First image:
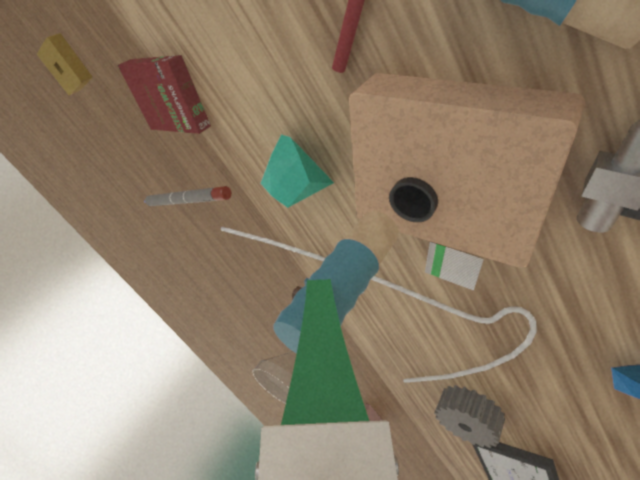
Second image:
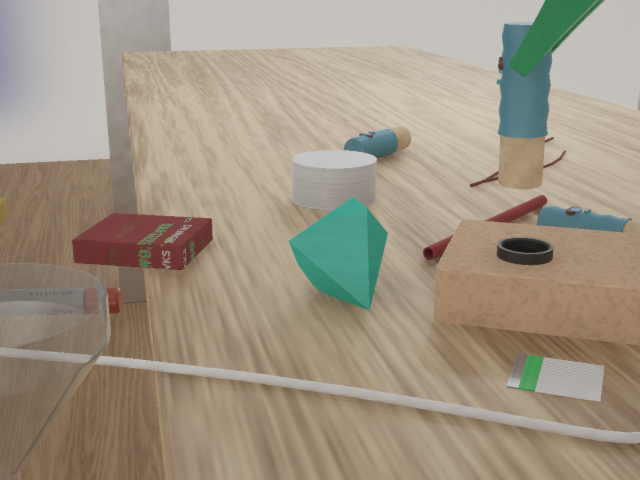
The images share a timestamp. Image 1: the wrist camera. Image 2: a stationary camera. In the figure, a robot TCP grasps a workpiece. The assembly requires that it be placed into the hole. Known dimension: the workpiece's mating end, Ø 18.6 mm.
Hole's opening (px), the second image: [525, 245]
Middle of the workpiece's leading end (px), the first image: [380, 227]
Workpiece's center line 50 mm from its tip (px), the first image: [321, 306]
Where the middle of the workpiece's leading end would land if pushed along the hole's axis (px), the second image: [515, 241]
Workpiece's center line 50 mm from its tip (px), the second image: [526, 66]
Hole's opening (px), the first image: [411, 203]
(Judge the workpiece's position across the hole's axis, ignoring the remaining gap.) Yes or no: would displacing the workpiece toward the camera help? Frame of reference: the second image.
Yes
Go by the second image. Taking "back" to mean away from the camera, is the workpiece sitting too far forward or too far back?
too far back
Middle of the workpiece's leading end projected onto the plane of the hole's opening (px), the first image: [403, 195]
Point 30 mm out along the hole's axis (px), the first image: [385, 241]
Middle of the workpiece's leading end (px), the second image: [520, 184]
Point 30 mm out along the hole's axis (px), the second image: [530, 177]
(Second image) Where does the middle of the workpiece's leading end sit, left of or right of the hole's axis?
Left
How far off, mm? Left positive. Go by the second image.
4 mm
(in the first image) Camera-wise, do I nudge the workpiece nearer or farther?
farther
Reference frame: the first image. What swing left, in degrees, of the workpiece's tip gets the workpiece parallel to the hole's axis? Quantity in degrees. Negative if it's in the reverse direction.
1.0
